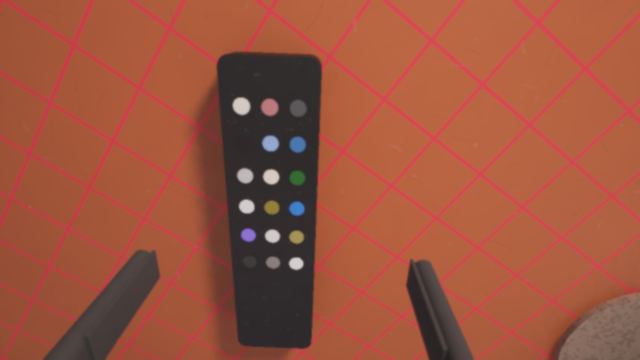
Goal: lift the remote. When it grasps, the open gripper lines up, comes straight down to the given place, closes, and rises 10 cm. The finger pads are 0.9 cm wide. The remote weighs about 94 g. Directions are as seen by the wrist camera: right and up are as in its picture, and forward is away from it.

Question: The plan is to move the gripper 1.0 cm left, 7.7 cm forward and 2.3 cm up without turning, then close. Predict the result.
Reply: It's held firmly, and lifts cleanly.
